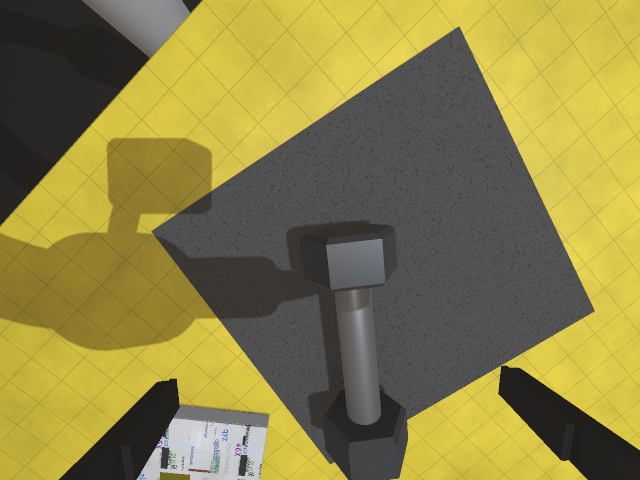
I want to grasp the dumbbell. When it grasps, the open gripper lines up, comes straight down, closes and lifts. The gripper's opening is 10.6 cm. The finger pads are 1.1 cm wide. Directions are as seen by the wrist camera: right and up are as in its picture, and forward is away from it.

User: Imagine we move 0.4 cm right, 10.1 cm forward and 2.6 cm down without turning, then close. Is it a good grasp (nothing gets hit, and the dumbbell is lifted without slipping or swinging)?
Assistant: Yes

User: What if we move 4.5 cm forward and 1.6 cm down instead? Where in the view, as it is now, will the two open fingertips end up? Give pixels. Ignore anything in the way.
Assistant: [225, 374] and [441, 366]

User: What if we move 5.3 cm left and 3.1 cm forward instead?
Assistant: [93, 353] and [336, 344]
